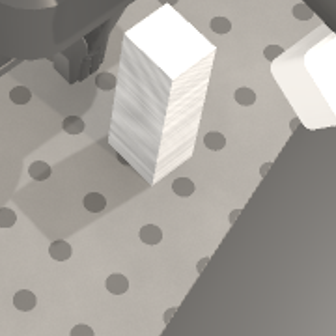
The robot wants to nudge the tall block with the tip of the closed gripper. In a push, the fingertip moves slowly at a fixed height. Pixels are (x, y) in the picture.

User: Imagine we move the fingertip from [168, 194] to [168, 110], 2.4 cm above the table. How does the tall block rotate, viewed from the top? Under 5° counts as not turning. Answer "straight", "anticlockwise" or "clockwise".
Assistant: anticlockwise
